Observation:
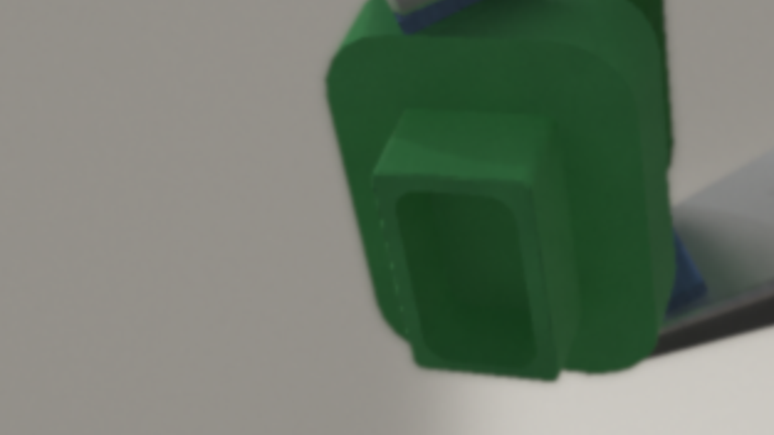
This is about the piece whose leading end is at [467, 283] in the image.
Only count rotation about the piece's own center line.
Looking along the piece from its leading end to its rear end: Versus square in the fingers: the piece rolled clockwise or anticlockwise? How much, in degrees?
clockwise, 12 degrees
